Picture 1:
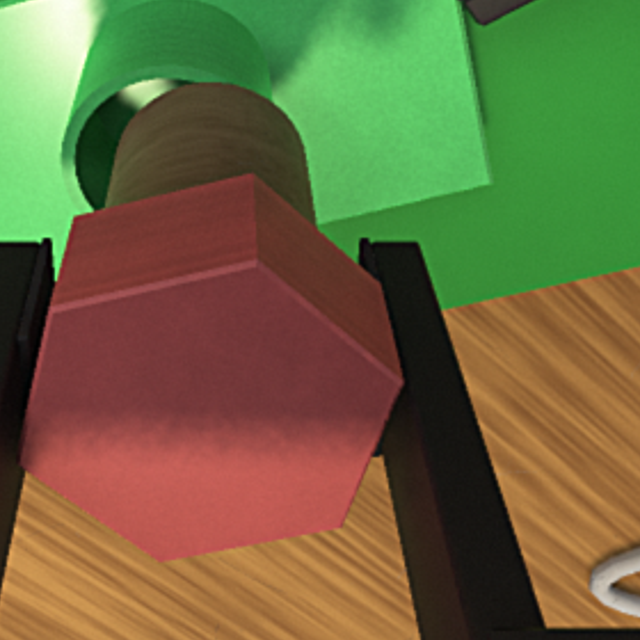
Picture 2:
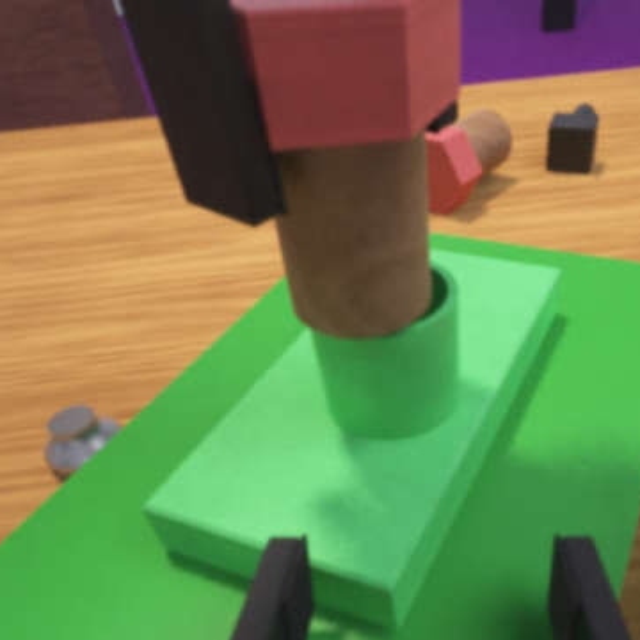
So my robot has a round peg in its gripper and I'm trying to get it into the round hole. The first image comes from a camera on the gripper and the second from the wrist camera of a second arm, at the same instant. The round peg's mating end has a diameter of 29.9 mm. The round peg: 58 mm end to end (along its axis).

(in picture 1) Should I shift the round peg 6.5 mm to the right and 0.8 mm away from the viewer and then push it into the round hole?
Not yet. That move goes the wrong way. Move the round peg 6.5 mm to the left and 0.8 mm away from the viewer. Then slide it straight in.
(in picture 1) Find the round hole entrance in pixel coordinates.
(170, 165)
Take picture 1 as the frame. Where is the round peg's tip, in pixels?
(211, 164)
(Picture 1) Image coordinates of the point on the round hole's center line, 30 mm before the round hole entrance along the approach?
(161, 279)
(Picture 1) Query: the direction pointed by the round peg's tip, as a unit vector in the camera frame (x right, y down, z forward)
[0.02, -0.43, 0.90]
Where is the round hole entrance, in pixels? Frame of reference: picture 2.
(381, 292)
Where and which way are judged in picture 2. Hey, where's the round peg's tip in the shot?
(362, 305)
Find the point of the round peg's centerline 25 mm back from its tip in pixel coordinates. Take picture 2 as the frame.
(349, 191)
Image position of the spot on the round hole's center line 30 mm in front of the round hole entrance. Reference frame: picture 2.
(363, 154)
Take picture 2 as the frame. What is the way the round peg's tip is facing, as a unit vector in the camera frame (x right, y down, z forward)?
[0.03, 0.70, 0.71]
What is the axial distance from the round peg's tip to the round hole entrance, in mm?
0.5
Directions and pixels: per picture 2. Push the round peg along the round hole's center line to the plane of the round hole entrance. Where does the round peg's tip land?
(363, 307)
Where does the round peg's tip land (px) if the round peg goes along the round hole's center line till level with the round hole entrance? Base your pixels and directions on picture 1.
(211, 162)
